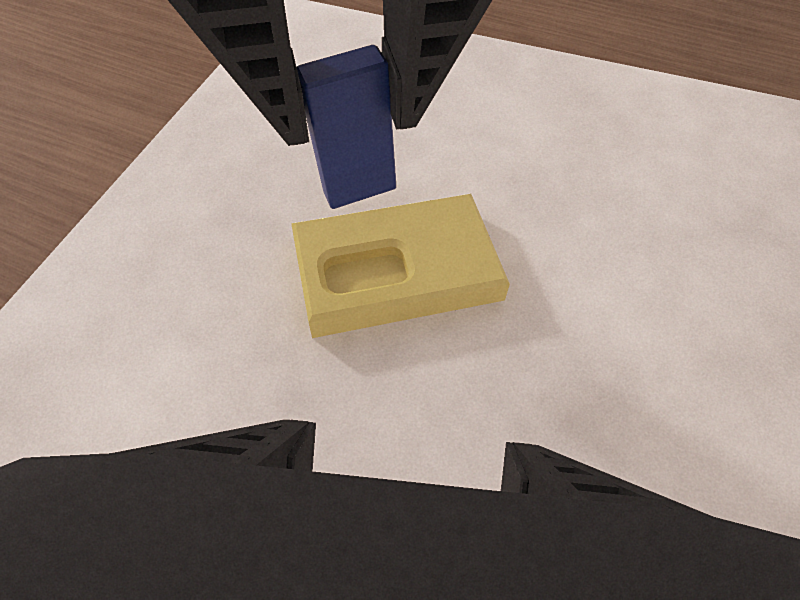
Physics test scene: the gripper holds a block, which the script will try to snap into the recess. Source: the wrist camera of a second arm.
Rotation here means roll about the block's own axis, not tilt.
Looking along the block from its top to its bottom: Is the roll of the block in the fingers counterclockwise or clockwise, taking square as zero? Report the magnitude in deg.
counterclockwise, 8°
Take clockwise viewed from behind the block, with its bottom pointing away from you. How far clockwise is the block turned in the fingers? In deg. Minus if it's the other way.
-8
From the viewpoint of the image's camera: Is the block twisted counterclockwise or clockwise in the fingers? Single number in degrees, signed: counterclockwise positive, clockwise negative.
8
